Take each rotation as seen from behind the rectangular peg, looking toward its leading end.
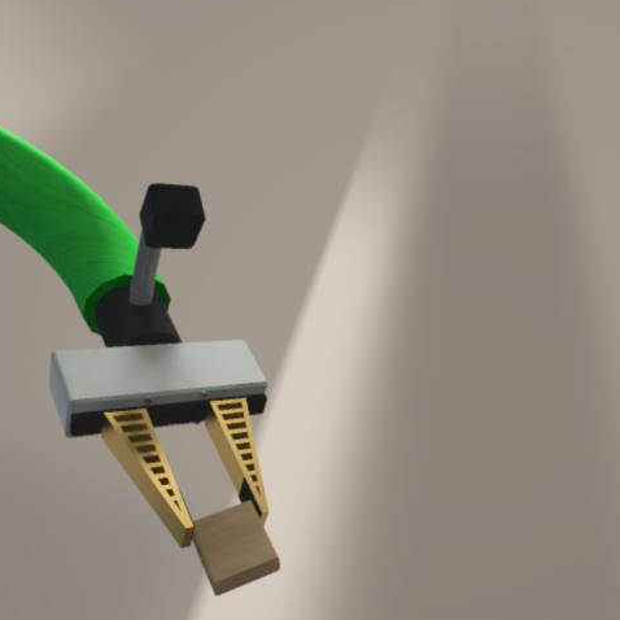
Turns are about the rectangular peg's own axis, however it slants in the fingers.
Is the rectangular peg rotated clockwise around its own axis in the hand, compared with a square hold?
yes
